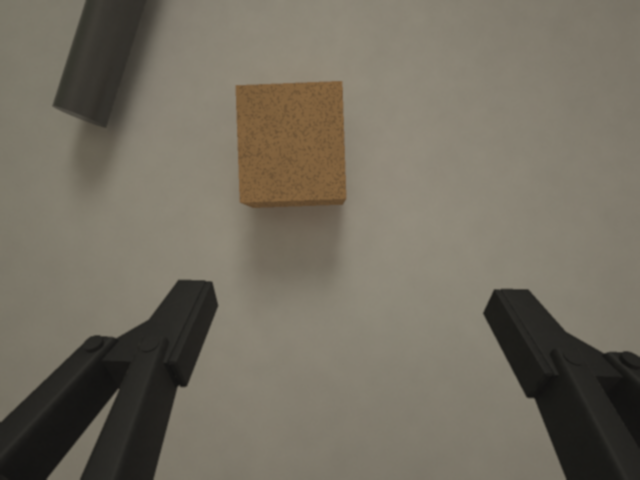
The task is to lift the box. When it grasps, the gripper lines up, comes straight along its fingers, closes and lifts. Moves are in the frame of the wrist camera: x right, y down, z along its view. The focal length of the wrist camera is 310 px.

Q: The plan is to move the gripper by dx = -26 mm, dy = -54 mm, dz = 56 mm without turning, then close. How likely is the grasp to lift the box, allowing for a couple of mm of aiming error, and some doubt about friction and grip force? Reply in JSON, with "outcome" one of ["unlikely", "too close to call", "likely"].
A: {"outcome": "too close to call"}

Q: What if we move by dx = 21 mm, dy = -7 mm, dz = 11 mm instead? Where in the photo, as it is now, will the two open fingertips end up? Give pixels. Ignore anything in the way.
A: (280, 271) and (526, 277)

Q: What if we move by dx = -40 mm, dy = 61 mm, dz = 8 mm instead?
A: (115, 452) and (368, 461)

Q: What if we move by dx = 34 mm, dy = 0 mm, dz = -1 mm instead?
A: (312, 293) and (586, 301)
